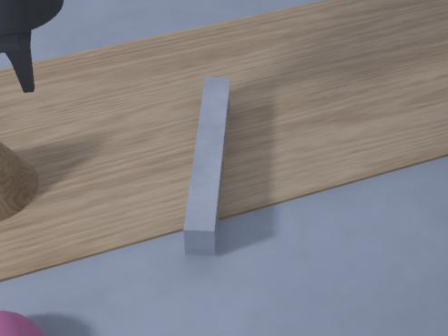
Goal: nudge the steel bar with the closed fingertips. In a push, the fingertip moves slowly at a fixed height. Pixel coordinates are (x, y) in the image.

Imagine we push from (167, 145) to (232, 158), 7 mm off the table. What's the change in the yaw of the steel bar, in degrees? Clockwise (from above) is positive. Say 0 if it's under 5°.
21
